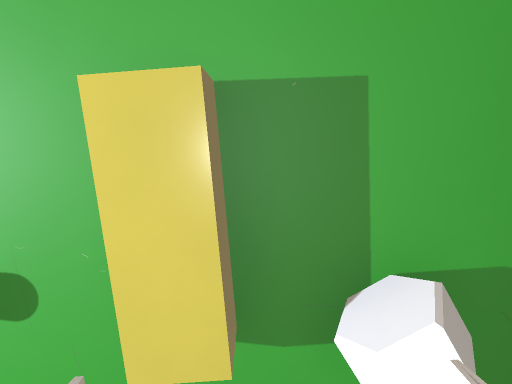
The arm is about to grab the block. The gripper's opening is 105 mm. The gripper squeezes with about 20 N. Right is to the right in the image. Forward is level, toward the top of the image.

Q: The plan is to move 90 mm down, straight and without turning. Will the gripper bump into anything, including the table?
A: Yes.

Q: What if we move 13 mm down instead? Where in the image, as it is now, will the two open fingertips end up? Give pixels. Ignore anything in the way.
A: [104, 355] and [427, 340]

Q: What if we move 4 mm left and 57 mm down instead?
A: [137, 290] and [368, 280]

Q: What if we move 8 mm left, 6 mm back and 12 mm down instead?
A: [80, 371] and [401, 357]

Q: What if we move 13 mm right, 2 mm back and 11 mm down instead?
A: [142, 363] and [468, 349]

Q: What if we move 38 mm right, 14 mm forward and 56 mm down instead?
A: [230, 263] and [467, 252]

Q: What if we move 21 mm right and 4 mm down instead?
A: [161, 373] and [510, 357]
